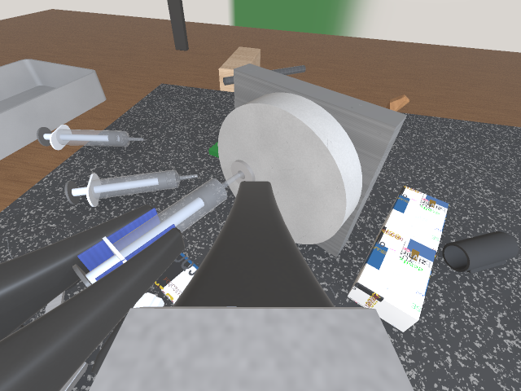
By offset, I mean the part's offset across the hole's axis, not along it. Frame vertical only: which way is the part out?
Toward the top
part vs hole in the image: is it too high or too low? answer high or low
high
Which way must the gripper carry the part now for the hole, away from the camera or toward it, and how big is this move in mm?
Toward the camera, 2.3 mm.
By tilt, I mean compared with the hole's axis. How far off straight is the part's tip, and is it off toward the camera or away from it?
2.2°, toward the camera
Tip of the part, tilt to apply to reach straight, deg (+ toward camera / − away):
-2.2°
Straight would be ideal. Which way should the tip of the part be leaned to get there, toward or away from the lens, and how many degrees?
Away from the lens, 2.2°
